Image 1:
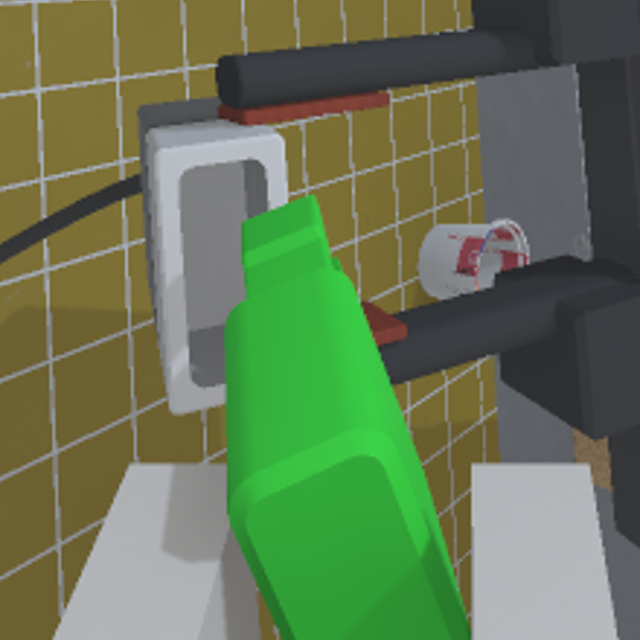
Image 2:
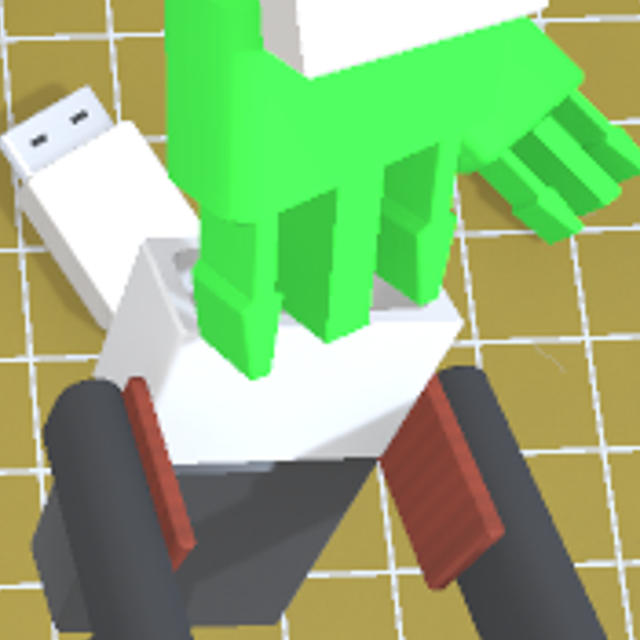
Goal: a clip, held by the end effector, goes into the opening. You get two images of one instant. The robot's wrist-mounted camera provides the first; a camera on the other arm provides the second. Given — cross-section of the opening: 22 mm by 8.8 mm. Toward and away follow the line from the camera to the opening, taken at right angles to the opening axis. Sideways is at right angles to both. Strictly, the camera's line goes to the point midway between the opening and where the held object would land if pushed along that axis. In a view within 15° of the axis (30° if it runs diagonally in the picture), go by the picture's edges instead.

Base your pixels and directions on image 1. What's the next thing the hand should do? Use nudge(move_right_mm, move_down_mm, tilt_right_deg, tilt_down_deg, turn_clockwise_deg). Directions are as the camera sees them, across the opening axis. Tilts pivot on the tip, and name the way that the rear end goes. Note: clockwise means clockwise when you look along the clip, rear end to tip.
nudge(-7.6, -1.5, 6, -15, 17)
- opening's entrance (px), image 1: [229, 271]
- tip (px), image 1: [307, 285]
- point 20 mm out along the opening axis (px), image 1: [260, 334]
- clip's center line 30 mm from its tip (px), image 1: [348, 512]
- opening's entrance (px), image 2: [299, 278]
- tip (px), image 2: [317, 316]
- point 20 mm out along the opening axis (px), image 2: [383, 105]
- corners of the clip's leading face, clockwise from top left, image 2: [197, 334], [378, 253], [440, 297], [252, 382]
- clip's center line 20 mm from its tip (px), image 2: [330, 128]
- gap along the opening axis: 2.7 mm
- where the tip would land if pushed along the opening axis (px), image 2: [306, 336]
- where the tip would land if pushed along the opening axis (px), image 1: [302, 278]
